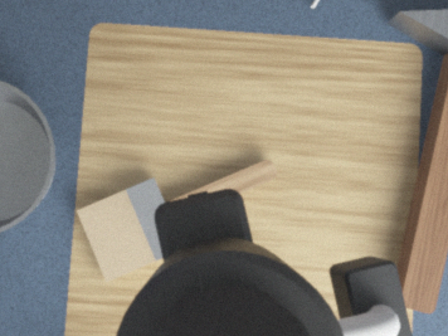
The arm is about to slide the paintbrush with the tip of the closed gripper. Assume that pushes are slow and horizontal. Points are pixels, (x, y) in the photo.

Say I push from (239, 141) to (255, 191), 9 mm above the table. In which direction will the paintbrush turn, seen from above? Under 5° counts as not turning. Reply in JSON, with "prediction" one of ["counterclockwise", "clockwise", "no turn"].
{"prediction": "clockwise"}
